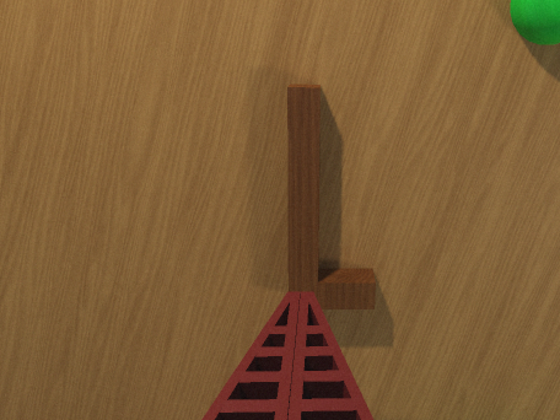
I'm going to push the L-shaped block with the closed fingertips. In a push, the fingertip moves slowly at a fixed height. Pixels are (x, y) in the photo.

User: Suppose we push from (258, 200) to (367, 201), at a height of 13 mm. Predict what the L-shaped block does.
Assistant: It slides, and turns clockwise by about 35° (seen from above).
